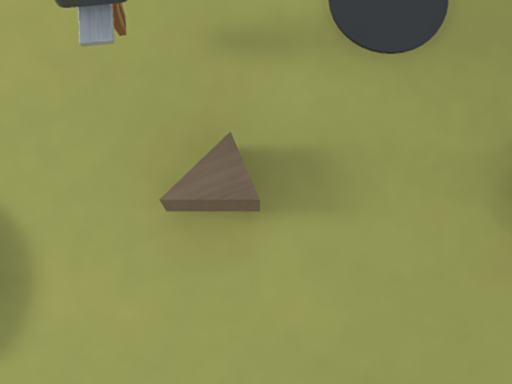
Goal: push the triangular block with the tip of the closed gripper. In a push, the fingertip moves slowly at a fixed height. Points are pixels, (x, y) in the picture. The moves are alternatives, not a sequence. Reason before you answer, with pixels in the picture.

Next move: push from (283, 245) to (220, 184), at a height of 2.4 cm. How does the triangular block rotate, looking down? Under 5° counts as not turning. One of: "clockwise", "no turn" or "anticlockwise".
Center of mass: (218, 183)
The line of the push goes through the center of mass.
The fingertip meets that side 46° from head-on, so it slides along it, and the force ends up right of the center of mass.
That turns it counterclockwise.
Answer: anticlockwise

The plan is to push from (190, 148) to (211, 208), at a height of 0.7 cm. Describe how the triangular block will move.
Center of mass: (218, 183)
Looking along the push, its line passes 1.1 cm right of the center of mass.
Pushing on the right turns it counterclockwise.
Answer: It slides, and turns counterclockwise by about 50° (seen from above).

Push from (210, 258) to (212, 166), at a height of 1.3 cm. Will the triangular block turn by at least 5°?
Center of mass: (218, 183)
Looking along the push, its line passes 0.5 cm left of the center of mass.
Pushing on the left turns it clockwise.
Answer: Yes

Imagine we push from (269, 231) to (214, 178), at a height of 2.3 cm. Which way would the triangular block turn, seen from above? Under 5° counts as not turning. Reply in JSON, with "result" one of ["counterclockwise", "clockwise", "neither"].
Center of mass: (218, 183)
Looking along the push, its line passes 0.1 cm right of the center of mass.
The fingertip meets that side 46° from head-on, so it slides along it, and the force ends up right of the center of mass.
That turns it counterclockwise.
Answer: {"result": "counterclockwise"}

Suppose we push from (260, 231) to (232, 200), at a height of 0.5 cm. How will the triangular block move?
Center of mass: (218, 183)
Looking along the push, its line passes 0.1 cm right of the center of mass.
The fingertip meets that side 42° from head-on, so it slides along it, and the force ends up right of the center of mass.
That turns it counterclockwise.
Answer: It slides, and turns counterclockwise by about 30° (seen from above).
